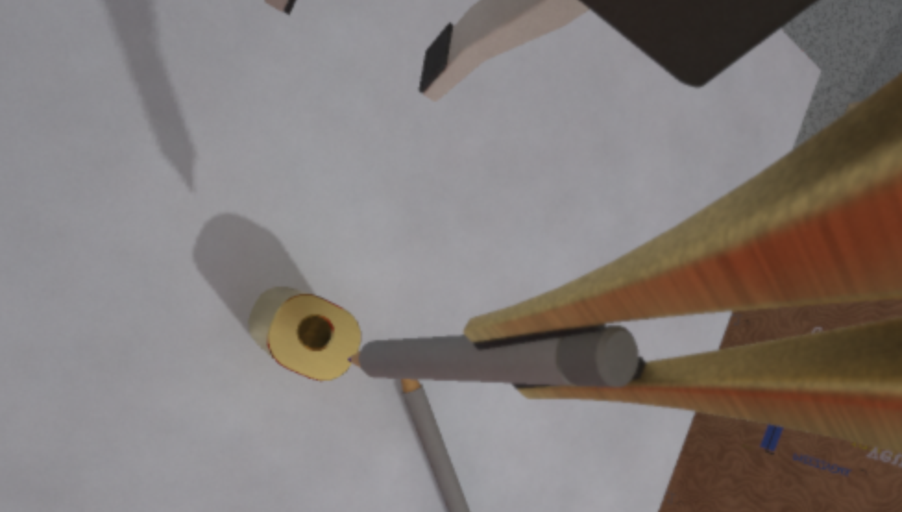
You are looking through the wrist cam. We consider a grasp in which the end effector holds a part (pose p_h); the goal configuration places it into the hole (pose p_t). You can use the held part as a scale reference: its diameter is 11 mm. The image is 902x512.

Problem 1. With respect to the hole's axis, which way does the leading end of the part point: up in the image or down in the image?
Down
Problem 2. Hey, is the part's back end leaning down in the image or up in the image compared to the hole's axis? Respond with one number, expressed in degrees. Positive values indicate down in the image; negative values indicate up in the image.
-8.1
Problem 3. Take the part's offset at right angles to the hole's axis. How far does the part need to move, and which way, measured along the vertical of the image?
3.4 mm toward the top
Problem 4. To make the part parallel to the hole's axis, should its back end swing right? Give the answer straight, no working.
No
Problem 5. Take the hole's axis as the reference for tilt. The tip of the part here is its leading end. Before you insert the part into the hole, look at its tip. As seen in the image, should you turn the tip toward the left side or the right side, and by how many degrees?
The right side, 9.7 degrees
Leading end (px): (349, 359)
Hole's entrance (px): (316, 332)
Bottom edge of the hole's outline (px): (317, 348)
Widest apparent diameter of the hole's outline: 33 px
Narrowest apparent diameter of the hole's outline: 32 px
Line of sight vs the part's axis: 24.0°
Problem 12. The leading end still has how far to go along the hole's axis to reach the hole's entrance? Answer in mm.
Unclear from nearly end-on: roughly 34 to 60 mm. A side view would help.
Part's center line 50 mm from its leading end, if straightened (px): (403, 390)
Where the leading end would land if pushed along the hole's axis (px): (318, 341)
